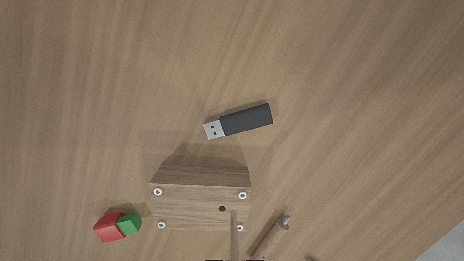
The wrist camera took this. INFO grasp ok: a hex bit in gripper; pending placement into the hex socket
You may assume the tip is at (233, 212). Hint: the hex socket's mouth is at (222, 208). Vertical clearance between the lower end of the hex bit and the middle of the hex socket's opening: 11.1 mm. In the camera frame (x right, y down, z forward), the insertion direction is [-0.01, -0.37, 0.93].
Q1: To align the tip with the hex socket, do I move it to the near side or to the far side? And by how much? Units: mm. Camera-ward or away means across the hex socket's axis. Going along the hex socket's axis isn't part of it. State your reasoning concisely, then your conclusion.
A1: Tip at (233, 212), hex socket at (222, 208)
Gap along the axis ≈ 11.1 mm
Pushed straight in, it lands at (232, 199)
Its miss has a component of 9.7 px to the near side
Scale that way ≈ 1.16 px/mm
Offset = 9.7 / 1.16 = 8.4 mm
=> 8.4 mm to the far side
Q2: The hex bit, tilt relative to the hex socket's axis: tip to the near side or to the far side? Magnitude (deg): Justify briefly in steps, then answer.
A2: If it were straight, the hex bit would be seen about 45° from end-on
It's seen about 38° from end-on
Its rear end leans 45 - 38 = 7° to the near side, so its tip points to the far side
=> 7° to the far side
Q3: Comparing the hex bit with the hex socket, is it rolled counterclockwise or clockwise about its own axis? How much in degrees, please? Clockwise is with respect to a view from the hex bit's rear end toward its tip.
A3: Unclear from this view: somewhere between 15° clockwise and 30° counterclockwise. I'd look again from closer, or from another side.
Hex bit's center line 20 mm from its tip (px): (233, 238)
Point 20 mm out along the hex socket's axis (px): (220, 234)
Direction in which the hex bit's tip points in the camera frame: [-0.01, -0.26, 0.97]
